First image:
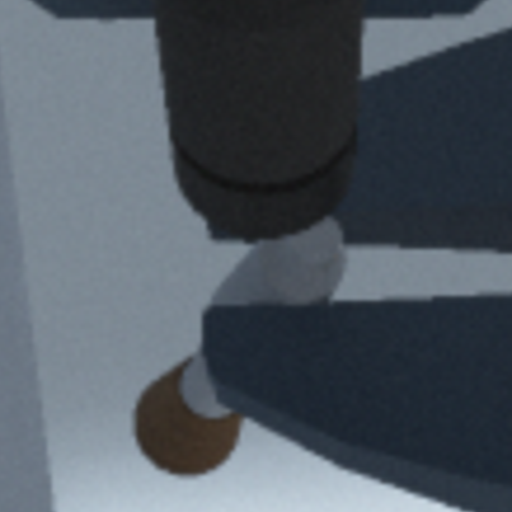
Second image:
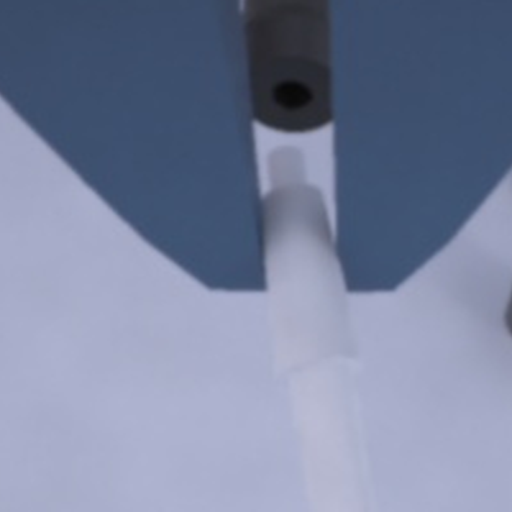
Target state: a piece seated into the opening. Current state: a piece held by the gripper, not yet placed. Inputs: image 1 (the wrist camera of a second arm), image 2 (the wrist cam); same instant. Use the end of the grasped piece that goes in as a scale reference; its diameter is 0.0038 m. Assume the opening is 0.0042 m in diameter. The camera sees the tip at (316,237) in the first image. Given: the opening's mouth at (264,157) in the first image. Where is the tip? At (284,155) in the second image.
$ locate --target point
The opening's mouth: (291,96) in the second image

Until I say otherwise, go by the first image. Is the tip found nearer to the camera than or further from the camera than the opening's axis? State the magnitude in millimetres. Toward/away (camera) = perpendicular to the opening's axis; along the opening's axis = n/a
Nearer, 0.3 mm
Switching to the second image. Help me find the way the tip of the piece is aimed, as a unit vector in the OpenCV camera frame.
[-0.16, -0.97, 0.20]
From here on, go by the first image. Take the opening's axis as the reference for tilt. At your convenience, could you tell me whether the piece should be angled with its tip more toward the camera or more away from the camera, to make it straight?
Away
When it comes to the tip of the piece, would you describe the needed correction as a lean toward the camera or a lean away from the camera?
Away
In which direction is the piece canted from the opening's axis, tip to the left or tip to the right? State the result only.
Right
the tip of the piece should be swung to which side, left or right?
left
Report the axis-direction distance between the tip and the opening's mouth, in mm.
10.5 mm
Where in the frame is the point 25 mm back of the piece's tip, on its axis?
(254,326)
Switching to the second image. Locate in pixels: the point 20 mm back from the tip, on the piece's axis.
(315,347)
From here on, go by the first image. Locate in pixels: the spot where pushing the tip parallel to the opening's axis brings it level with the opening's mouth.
(317,161)
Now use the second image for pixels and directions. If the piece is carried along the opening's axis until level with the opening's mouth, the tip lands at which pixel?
(287,73)
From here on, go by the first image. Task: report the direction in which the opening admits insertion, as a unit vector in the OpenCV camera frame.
[0.03, -0.41, -0.91]
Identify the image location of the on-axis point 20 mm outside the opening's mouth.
(269,293)
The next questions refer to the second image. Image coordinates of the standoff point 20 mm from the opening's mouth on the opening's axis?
(286,256)
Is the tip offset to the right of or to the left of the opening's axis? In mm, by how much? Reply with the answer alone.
Left, 0.5 mm
